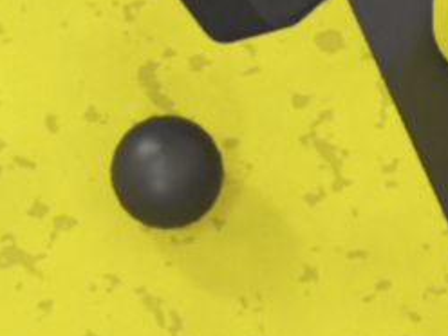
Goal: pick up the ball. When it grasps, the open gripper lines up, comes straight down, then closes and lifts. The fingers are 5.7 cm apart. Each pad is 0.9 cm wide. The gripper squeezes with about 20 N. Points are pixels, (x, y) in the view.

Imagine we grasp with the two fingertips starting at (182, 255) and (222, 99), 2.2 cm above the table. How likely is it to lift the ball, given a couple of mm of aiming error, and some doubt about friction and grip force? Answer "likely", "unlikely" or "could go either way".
could go either way
